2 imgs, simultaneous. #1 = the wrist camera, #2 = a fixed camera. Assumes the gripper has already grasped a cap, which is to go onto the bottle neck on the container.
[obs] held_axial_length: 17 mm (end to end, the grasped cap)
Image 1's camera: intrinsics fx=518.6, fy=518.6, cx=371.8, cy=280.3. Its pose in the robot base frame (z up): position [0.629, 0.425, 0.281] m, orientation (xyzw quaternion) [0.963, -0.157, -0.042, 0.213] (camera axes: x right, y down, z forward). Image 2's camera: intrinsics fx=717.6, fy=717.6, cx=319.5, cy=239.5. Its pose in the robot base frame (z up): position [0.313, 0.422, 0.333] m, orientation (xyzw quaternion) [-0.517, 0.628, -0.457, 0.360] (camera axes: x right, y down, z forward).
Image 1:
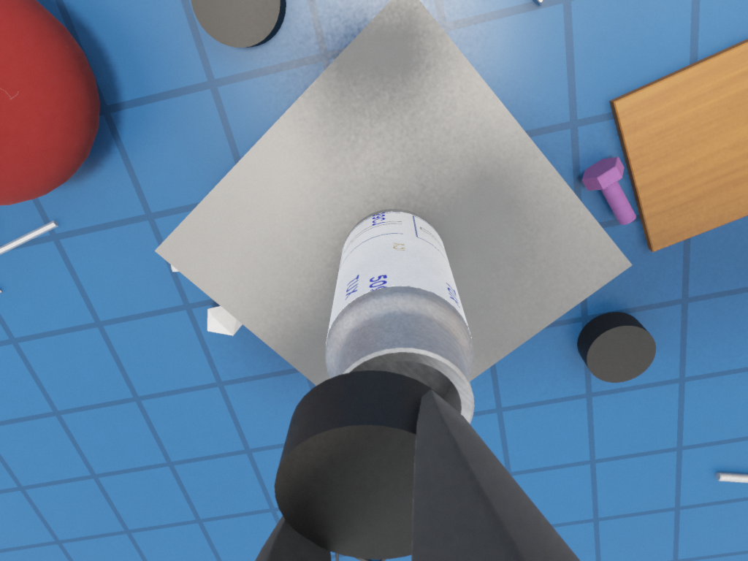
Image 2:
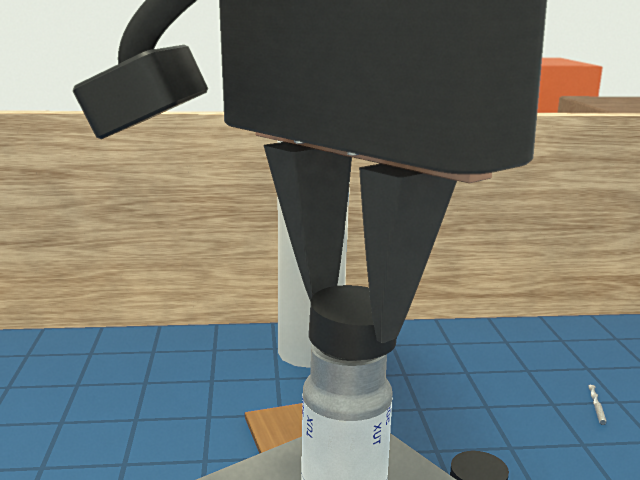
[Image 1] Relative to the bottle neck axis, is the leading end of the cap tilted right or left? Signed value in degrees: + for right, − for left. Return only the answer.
+2
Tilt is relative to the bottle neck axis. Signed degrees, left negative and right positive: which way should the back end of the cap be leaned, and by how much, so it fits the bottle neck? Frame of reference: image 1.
+2°
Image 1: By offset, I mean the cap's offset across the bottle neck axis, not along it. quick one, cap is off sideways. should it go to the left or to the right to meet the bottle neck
to the right
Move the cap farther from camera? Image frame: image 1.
No
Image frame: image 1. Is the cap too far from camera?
Yes
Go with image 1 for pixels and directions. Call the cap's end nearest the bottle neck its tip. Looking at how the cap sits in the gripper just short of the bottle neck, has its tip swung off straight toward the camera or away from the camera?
Its tip has swung 3° toward the camera.
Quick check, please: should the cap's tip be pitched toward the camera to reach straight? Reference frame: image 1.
No
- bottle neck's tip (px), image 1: (402, 410)
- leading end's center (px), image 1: (374, 437)
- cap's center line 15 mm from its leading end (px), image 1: (371, 489)
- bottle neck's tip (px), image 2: (349, 345)
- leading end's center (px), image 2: (352, 337)
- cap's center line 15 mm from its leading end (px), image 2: (355, 308)
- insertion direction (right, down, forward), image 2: [-0.02, 0.95, 0.32]
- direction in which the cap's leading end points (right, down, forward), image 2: [-0.06, 0.93, 0.36]
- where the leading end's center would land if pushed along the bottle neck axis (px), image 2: (351, 352)
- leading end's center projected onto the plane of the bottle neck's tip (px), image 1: (374, 416)
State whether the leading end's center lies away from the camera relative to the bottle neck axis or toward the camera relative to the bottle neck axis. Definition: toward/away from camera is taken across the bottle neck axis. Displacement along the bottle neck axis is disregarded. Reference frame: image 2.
toward
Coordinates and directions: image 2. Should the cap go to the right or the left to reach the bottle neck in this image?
The left
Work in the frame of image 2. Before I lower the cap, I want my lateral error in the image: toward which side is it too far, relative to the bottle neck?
The right.
